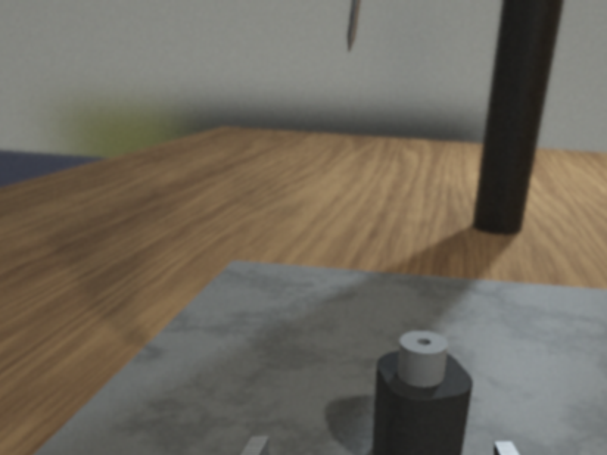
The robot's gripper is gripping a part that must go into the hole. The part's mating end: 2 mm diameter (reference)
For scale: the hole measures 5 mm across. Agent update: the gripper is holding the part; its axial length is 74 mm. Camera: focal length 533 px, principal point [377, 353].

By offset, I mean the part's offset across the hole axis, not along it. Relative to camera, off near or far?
Near
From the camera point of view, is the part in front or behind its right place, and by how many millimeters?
In front, 27.6 mm
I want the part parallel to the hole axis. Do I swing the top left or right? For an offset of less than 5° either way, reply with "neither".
left
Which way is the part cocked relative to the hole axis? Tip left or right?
left
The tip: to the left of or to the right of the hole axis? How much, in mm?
24.9 mm left
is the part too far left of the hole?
yes
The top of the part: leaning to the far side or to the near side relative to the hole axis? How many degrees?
Can't tell exactly from this view: probably between 14° to the near side and 14° to the far side. A closer look or another angle would help.
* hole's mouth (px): [423, 341]
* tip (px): [348, 53]
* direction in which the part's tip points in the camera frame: [-0.18, 0.81, 0.55]
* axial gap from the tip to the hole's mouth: 85.0 mm
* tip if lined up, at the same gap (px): [452, 58]
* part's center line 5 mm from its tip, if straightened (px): [349, 26]
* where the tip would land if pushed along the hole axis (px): [343, 379]
